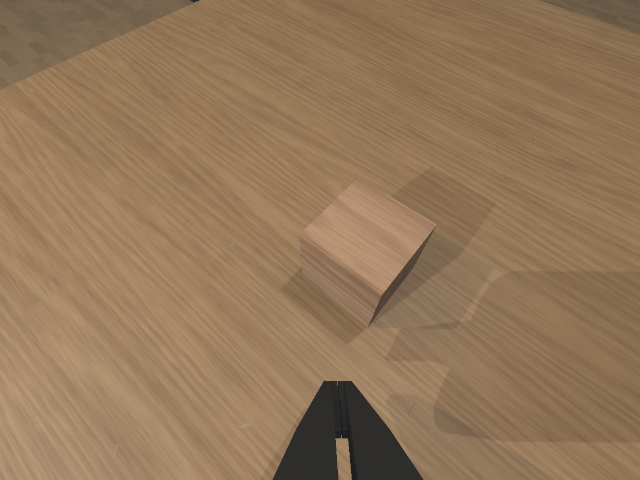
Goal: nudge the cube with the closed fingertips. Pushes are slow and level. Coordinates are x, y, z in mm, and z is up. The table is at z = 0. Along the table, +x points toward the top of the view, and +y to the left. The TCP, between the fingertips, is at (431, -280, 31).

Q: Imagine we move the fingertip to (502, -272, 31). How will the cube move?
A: It slides, and turns clockwise by about 30° (seen from above).

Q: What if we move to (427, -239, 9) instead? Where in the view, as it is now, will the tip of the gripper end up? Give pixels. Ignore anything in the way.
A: (244, 401)

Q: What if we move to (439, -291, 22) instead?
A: (360, 367)
